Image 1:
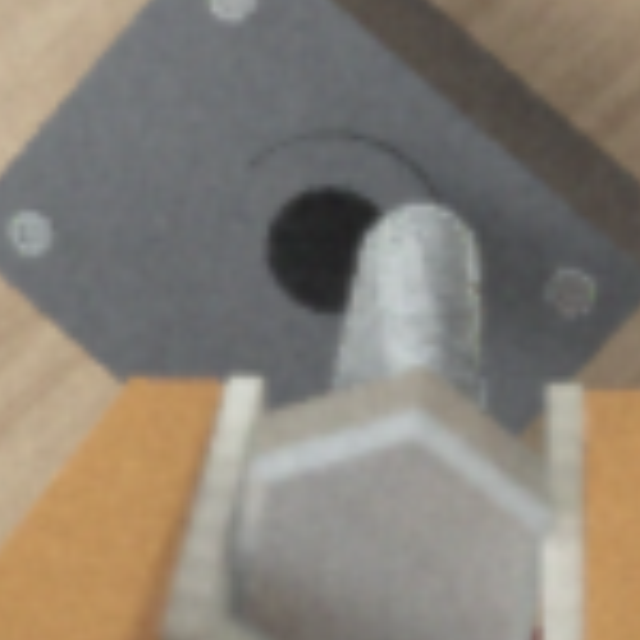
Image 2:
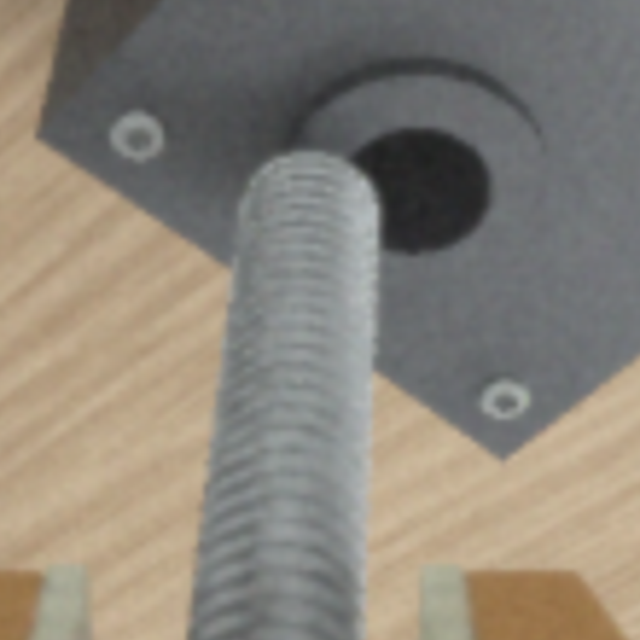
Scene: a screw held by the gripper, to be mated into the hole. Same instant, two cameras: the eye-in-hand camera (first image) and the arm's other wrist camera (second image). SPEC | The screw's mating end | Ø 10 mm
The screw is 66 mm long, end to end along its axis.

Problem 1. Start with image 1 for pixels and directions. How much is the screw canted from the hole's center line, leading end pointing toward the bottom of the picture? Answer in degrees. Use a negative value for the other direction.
0
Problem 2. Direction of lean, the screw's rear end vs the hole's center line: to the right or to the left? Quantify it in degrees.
3° right
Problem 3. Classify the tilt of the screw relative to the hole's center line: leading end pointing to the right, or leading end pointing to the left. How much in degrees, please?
3° left
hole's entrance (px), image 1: [331, 251]
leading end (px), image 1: [421, 260]
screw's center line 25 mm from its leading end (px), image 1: [412, 346]
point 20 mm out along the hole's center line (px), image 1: [298, 314]
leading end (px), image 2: [309, 205]
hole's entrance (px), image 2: [415, 192]
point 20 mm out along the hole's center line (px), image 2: [432, 361]
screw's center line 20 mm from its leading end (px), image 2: [296, 377]
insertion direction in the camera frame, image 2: [0.00, -0.76, 0.65]
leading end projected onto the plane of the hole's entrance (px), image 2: [309, 189]
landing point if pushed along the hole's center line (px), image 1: [423, 254]
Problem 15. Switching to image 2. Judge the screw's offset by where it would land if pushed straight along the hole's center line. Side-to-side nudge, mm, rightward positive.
8 mm
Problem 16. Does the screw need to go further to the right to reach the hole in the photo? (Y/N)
Y
